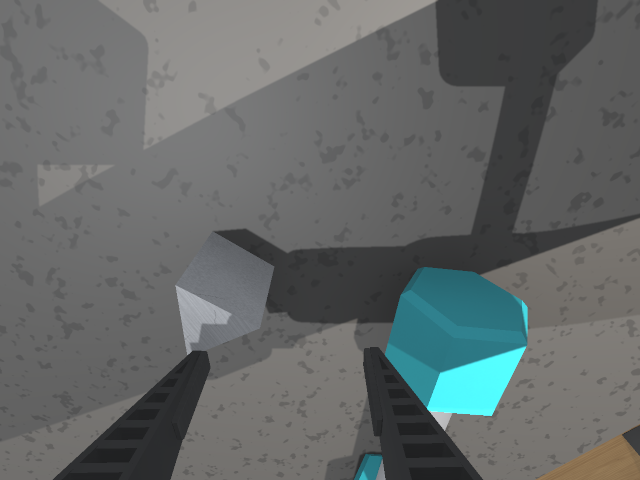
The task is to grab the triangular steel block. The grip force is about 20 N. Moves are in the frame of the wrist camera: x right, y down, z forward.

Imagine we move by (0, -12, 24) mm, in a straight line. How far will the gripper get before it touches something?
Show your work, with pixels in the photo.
Path of the gripper's tip: (286, 357) to (291, 311)
Height above the table: 47 mm to 20 mm
After 3 mm, a finger hits the triangular steel block at (205, 350).
Answer: About 3 mm
